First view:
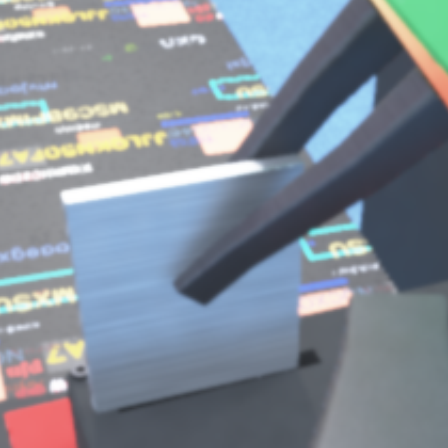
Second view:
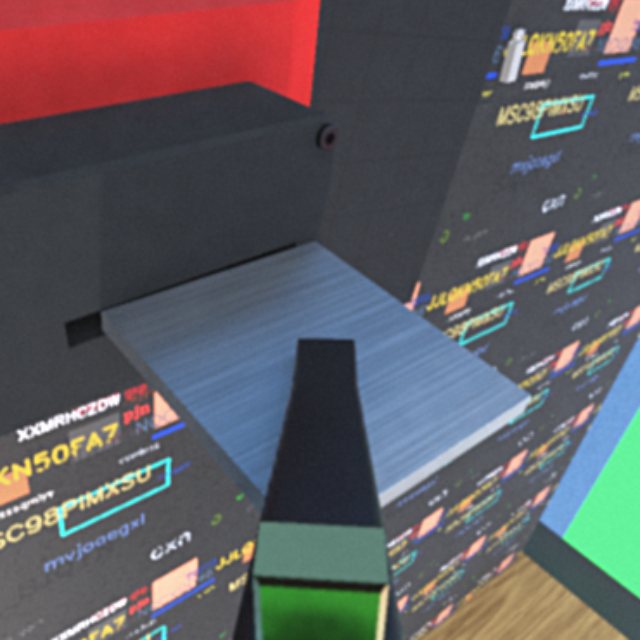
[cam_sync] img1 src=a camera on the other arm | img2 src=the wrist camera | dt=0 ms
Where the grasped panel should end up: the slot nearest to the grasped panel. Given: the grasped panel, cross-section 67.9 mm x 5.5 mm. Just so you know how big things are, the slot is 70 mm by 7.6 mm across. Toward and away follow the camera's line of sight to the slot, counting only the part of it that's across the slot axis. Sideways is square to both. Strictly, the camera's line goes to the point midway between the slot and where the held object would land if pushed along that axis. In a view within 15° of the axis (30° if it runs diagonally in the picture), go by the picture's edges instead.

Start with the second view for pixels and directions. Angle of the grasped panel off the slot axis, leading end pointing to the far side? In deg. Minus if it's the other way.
-3

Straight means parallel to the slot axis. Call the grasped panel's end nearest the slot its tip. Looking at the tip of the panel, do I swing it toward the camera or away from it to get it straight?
Away

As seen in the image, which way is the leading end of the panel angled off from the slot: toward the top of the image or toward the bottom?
top

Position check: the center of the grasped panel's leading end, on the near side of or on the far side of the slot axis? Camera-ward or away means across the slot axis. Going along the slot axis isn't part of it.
Far side

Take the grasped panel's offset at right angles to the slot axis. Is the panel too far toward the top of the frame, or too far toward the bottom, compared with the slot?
Too far toward the top

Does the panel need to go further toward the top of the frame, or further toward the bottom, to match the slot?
Further toward the bottom
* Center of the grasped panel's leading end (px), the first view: (197, 384)
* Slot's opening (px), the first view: (219, 379)
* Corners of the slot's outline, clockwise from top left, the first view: (112, 397), (313, 348), (322, 362), (118, 412)
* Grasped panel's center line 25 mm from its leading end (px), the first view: (193, 322)
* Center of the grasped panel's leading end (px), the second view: (218, 281)
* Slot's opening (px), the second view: (192, 290)
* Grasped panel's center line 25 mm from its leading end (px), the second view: (276, 332)
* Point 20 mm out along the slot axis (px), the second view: (238, 328)
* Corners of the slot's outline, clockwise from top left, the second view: (64, 322), (296, 241), (294, 264), (68, 348)
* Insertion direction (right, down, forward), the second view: [-0.61, -0.51, 0.60]
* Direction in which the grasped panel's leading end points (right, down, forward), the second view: [-0.61, -0.56, 0.56]
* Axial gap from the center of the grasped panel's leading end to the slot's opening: 0.3 mm
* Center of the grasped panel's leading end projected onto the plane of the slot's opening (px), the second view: (217, 280)
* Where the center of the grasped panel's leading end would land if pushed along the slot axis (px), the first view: (197, 385)

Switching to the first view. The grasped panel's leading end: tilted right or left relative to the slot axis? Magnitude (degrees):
Right, 1°
